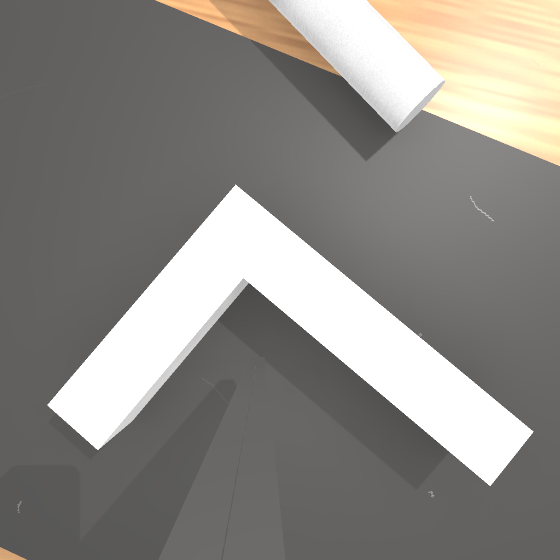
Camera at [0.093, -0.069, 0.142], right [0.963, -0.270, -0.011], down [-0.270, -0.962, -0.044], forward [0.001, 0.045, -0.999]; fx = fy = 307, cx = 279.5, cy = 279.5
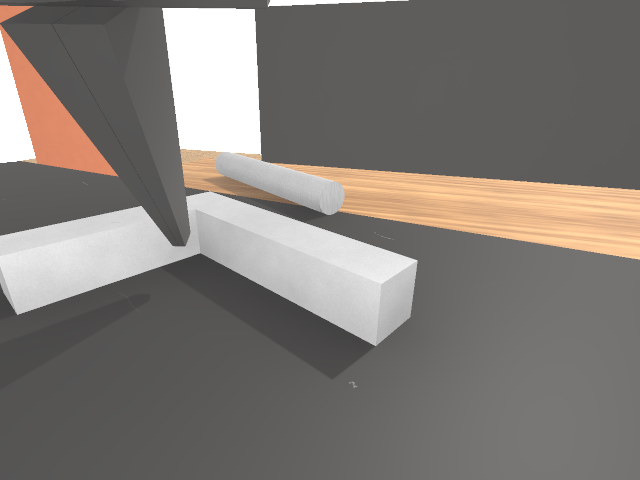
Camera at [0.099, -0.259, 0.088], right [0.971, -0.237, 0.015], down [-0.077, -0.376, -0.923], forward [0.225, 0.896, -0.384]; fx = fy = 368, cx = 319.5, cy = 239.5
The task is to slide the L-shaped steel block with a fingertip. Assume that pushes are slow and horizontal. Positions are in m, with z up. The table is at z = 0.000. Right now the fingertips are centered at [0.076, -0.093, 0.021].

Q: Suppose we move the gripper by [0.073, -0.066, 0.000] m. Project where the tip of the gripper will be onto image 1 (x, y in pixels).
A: [490, 480]

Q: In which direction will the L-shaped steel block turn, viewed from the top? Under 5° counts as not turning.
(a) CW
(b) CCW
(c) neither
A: c

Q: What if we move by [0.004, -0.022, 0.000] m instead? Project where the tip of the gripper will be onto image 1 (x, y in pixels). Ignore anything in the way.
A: [284, 417]

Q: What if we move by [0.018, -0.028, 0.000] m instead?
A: [322, 422]

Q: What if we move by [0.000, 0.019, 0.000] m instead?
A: [246, 317]

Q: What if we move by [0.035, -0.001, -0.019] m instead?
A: [337, 335]

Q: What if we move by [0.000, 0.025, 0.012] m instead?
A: [236, 304]
